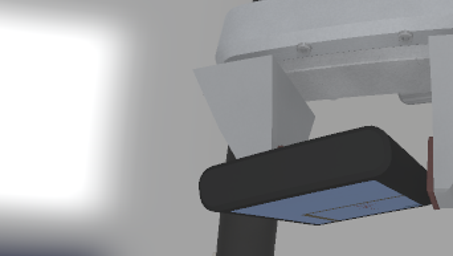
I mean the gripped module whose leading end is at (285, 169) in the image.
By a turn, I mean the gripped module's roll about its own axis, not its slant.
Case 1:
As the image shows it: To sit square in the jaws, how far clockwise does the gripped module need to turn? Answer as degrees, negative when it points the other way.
+9.5
